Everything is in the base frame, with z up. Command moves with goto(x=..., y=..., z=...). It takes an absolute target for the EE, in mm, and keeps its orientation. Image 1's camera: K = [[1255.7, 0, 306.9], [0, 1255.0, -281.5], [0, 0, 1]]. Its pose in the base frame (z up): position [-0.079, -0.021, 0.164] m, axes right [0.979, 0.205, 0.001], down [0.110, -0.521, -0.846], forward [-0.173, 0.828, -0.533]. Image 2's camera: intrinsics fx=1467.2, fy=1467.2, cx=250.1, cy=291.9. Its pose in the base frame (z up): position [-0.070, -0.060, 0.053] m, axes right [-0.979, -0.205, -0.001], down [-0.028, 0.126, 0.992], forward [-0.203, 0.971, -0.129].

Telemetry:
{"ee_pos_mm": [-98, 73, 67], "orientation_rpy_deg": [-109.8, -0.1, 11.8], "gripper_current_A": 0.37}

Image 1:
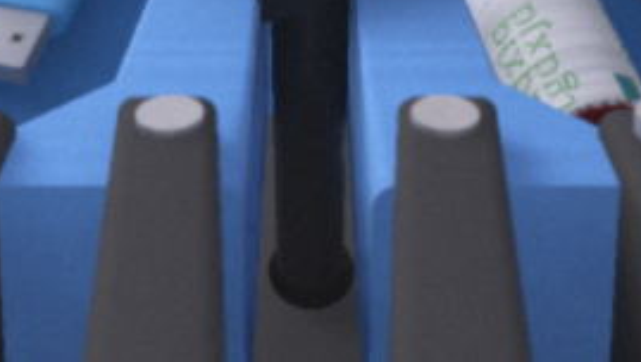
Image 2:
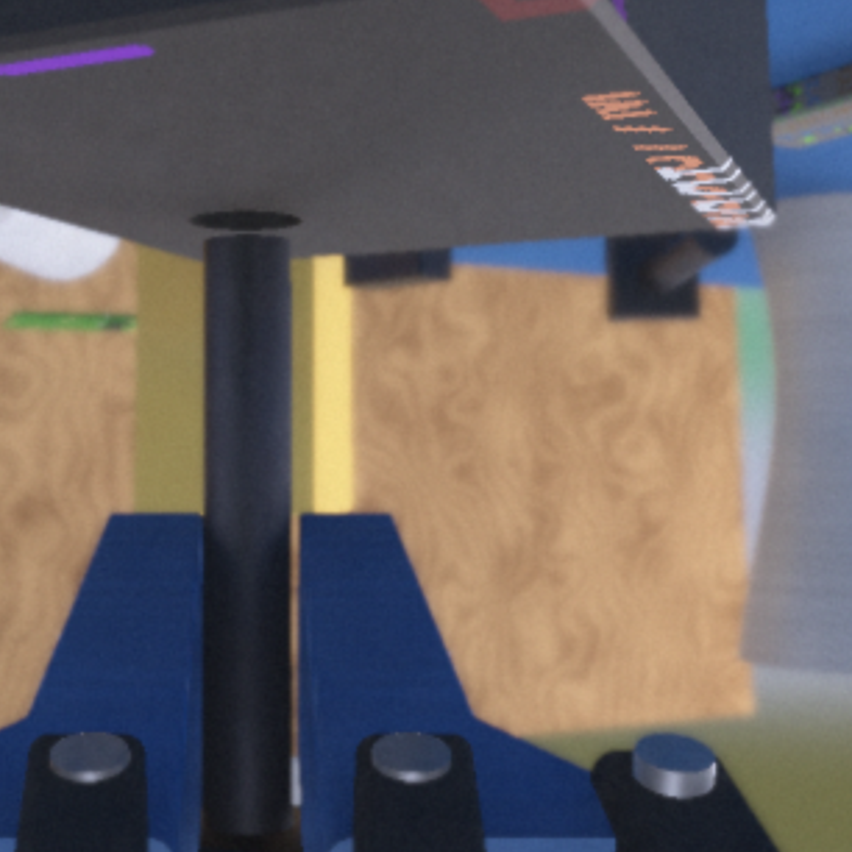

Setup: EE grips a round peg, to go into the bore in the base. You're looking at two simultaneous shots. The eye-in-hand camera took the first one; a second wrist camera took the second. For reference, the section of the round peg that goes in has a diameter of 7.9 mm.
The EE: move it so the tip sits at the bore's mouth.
goto(x=-98, y=73, z=65)

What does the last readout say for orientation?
[-109.8, -0.1, 11.8]
